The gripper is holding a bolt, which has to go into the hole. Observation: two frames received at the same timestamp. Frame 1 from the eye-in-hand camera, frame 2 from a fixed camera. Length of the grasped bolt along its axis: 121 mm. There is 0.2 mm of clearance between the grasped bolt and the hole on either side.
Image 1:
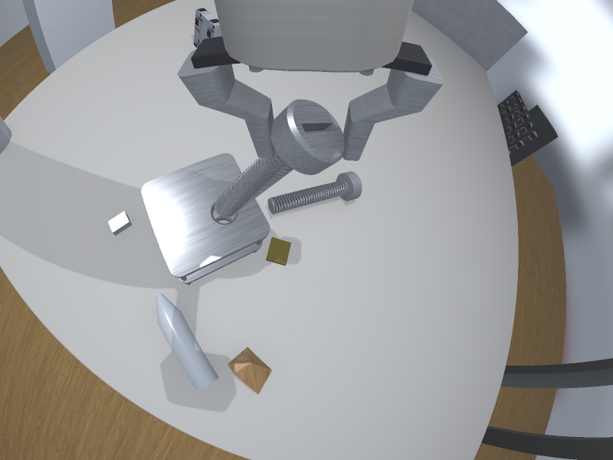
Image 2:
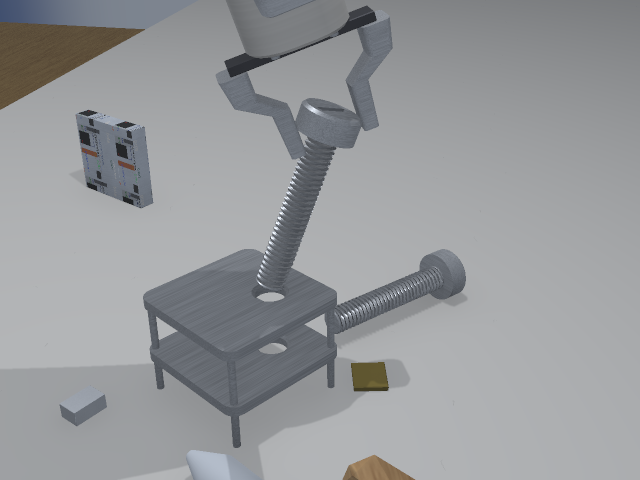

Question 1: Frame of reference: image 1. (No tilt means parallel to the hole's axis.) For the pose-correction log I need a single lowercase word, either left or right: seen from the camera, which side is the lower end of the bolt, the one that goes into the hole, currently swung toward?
left
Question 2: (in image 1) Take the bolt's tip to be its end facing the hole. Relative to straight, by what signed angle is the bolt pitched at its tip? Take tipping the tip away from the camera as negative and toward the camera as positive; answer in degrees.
-2°
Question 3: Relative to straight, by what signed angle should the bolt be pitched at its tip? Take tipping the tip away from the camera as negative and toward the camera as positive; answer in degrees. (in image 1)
+2°
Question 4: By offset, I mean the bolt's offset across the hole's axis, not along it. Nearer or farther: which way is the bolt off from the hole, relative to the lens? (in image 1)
Farther
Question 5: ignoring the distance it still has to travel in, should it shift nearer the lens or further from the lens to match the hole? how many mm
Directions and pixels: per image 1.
nearer the lens, 2 mm
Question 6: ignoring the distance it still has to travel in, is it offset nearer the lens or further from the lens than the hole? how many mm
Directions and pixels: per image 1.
further from the lens, 2 mm
